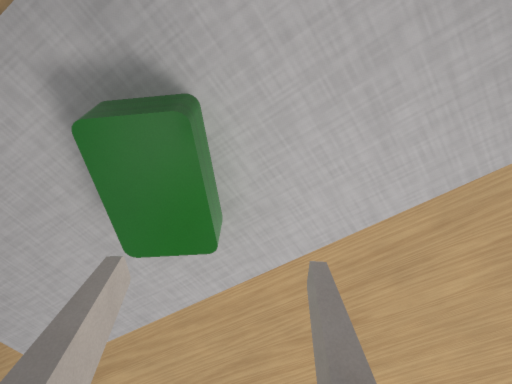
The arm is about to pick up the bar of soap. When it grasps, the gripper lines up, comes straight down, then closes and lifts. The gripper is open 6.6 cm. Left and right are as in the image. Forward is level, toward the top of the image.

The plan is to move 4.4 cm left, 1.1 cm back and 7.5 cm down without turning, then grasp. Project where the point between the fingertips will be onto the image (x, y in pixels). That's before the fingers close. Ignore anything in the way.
[159, 183]

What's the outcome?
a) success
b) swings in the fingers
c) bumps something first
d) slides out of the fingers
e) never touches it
a

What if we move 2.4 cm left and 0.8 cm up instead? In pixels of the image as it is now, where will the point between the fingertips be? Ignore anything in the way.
[144, 285]

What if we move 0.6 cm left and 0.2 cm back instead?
[200, 272]

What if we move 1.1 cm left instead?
[188, 268]

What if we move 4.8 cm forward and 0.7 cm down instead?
[210, 139]
